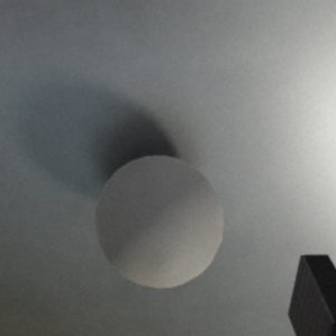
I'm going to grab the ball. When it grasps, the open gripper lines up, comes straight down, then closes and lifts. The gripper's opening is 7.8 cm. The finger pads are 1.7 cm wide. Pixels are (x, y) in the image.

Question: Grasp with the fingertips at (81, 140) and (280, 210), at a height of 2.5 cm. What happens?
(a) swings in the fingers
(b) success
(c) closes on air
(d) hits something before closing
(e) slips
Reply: e
